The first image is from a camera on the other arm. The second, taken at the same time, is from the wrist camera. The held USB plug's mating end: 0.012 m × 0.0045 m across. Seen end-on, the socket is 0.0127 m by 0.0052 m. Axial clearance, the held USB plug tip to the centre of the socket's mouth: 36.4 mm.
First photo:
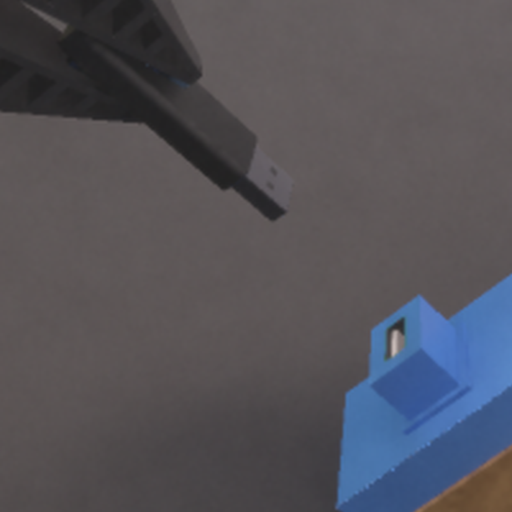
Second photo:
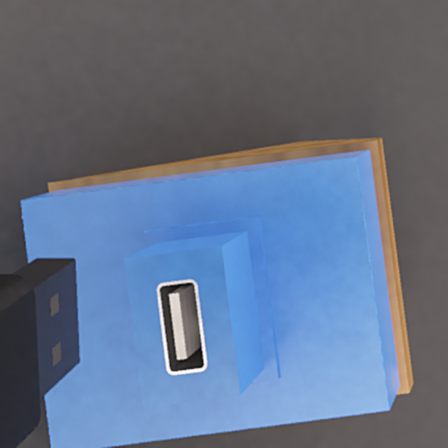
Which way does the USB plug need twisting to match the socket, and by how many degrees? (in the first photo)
Counterclockwise, 7°
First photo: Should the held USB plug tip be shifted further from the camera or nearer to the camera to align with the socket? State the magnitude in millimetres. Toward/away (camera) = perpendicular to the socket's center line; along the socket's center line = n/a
10.2 mm nearer
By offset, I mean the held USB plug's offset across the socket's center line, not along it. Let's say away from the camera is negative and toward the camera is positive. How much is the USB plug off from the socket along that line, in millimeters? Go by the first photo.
-10.2 mm
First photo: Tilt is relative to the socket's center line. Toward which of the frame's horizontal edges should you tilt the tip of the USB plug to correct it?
Toward the bottom edge
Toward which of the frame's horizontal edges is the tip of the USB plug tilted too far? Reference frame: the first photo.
Toward the top edge
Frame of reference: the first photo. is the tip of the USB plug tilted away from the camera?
yes
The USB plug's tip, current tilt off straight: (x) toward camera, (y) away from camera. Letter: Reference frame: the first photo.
y
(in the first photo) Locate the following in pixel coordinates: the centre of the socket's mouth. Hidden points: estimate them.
(395, 338)
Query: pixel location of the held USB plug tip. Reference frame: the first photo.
(283, 201)
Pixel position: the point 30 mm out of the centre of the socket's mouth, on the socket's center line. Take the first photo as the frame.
(298, 248)
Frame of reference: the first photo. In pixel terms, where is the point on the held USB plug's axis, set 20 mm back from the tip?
(211, 137)
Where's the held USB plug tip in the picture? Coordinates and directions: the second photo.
(58, 310)
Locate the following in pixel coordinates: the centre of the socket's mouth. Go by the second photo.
(182, 327)
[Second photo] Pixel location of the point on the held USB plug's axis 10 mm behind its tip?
(13, 345)
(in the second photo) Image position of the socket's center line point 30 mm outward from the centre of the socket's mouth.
(91, 394)
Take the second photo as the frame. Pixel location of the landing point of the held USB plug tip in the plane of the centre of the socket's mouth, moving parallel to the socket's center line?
(176, 249)
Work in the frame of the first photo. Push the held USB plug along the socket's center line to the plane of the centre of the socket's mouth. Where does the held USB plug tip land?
(397, 309)
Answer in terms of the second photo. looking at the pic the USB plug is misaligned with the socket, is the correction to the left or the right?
to the right
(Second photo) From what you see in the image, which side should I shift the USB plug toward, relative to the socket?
The right
